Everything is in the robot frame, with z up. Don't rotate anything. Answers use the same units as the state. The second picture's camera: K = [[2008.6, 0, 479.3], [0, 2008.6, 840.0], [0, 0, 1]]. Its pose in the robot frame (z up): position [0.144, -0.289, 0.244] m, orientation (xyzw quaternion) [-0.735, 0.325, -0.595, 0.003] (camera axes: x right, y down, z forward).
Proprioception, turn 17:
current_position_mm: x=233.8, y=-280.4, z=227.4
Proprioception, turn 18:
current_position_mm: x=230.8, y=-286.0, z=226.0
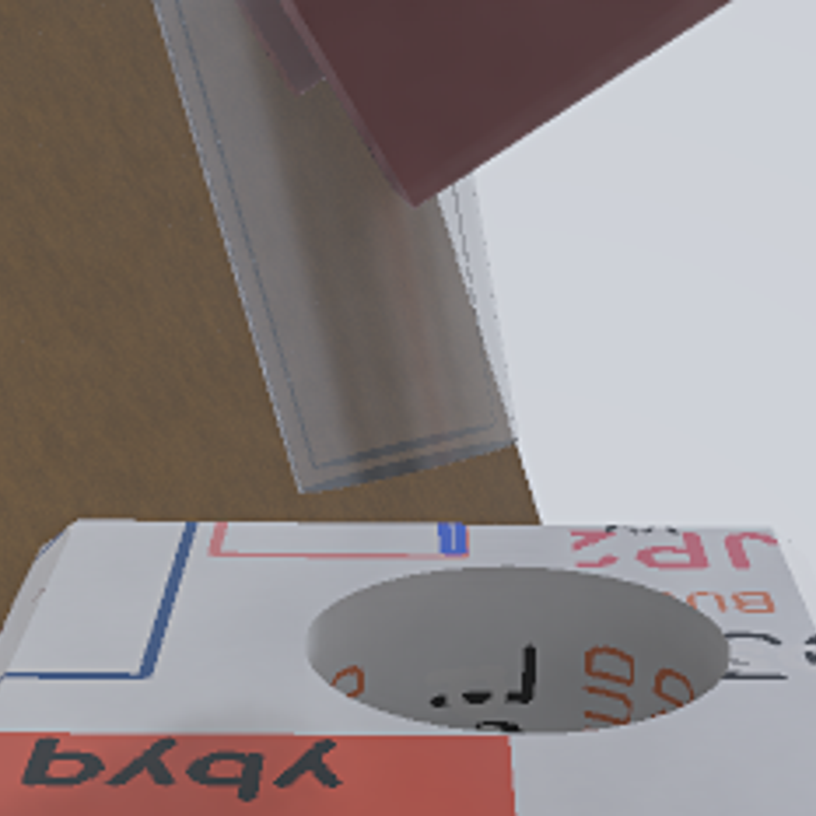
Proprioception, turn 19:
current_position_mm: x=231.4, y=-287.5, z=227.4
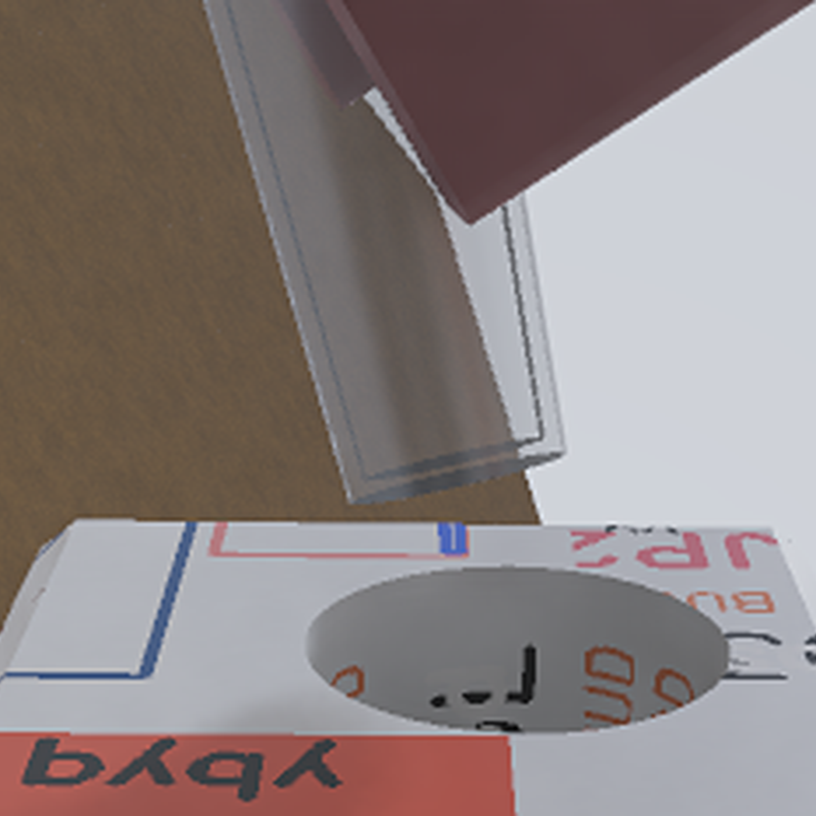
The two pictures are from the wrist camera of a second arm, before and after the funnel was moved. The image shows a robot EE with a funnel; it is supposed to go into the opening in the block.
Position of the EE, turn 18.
x=230.8, y=-286.0, z=226.0

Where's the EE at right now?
x=231.4, y=-287.5, z=227.4

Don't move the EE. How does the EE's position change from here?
x=0.0, y=0.0, z=0.0
